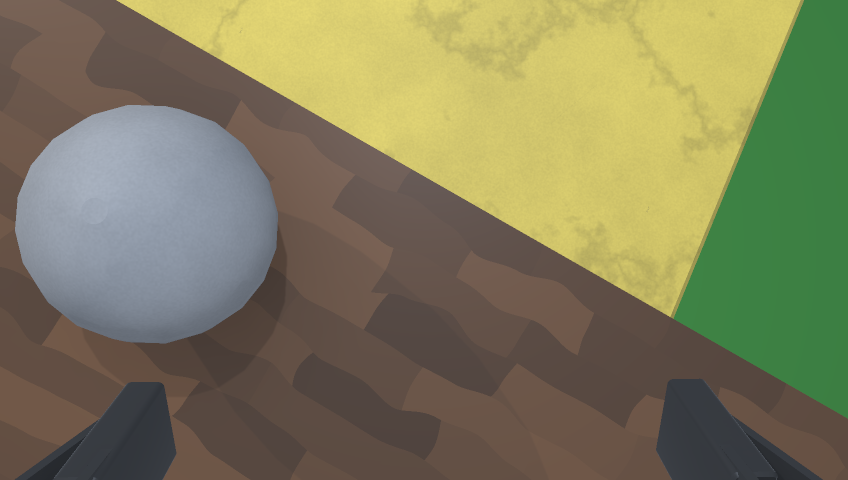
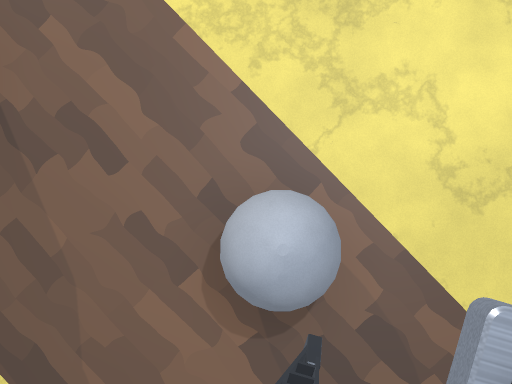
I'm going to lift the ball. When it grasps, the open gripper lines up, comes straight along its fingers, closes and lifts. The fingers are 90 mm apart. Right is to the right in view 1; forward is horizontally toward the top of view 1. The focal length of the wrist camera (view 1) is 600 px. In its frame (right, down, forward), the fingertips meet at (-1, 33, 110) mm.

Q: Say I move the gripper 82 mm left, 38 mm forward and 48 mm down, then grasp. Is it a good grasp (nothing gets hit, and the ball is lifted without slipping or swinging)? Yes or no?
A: Yes

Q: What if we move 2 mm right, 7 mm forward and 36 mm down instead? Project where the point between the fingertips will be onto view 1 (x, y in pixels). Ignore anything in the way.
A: (425, 355)

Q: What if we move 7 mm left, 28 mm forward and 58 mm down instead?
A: (390, 271)

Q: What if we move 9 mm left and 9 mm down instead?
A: (369, 406)

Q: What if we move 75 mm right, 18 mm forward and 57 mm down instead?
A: (683, 304)
